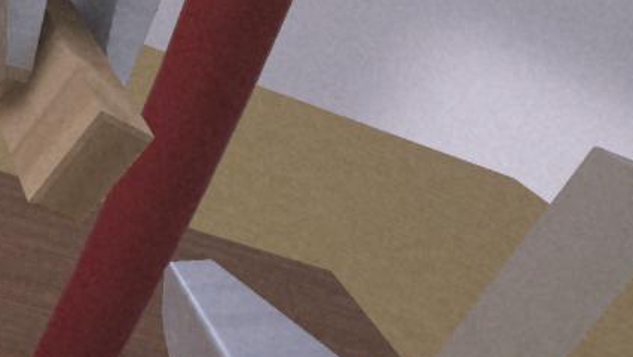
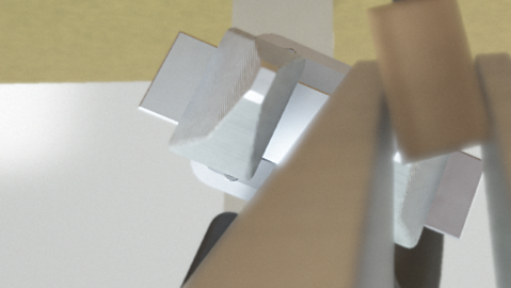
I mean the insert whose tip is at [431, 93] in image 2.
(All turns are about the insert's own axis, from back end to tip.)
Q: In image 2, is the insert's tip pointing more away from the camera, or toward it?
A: Away

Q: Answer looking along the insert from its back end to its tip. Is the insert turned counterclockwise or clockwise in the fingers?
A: Counterclockwise

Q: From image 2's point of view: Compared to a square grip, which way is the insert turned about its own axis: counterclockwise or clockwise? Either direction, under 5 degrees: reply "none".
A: Counterclockwise

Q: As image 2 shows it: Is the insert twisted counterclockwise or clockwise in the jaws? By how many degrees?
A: Counterclockwise, 11 degrees

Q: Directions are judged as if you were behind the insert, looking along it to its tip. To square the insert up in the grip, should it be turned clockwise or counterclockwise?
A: Clockwise
